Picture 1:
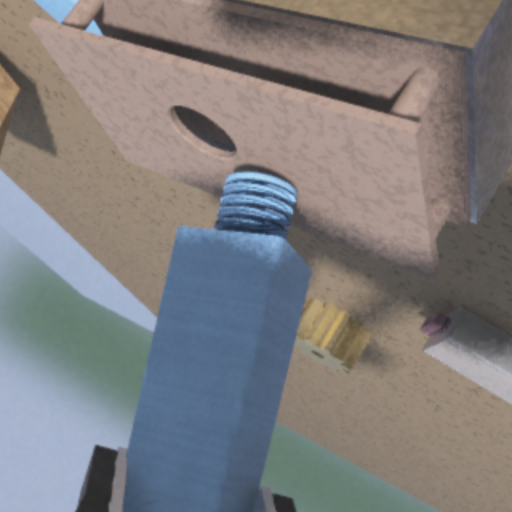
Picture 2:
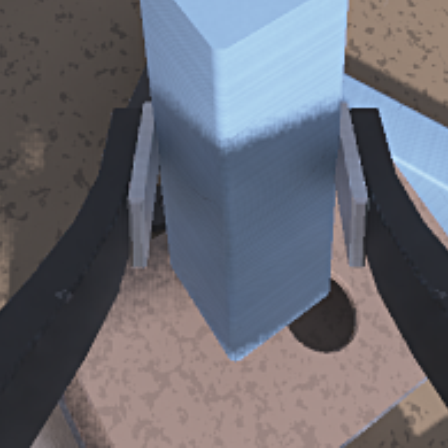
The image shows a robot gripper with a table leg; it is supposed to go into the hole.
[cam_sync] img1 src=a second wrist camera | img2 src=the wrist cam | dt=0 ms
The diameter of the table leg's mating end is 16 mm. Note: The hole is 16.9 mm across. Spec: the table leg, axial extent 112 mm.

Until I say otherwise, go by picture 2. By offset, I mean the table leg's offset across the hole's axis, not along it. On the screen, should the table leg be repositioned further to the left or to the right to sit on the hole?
It should be repositioned further to the right.
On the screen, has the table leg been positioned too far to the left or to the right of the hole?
It has been positioned too far to the left.
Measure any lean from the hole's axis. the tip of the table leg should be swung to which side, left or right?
left
